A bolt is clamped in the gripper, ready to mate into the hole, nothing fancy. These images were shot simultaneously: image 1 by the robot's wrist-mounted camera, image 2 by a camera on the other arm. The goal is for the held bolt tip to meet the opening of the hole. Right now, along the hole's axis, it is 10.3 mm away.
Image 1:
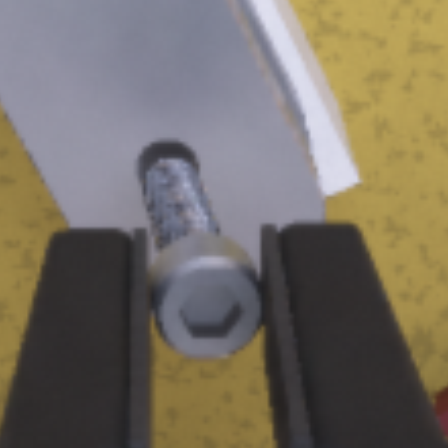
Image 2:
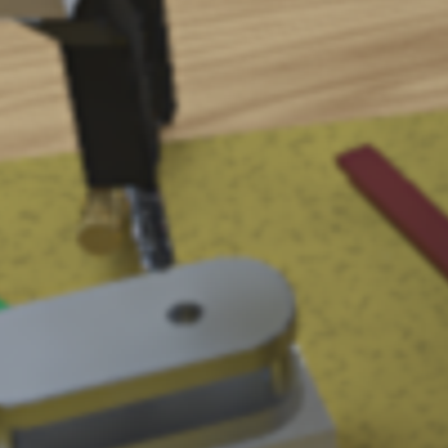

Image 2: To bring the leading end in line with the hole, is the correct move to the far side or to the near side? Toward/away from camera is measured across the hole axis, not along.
Near side

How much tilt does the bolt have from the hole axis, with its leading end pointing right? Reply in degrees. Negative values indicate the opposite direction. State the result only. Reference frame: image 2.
3.5

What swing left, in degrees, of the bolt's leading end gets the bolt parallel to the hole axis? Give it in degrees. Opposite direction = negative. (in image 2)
3.5

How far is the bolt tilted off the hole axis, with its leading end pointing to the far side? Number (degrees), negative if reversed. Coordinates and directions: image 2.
-7.2
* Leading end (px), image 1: (171, 185)
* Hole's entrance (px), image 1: (167, 168)
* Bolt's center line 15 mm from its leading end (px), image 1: (191, 248)
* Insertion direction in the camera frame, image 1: [0.02, -0.37, 0.93]
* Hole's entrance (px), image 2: (184, 313)
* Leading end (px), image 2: (160, 265)
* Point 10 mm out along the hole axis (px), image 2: (178, 268)
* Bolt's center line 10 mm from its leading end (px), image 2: (149, 214)
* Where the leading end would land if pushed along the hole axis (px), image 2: (166, 311)
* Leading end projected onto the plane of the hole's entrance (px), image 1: (169, 140)
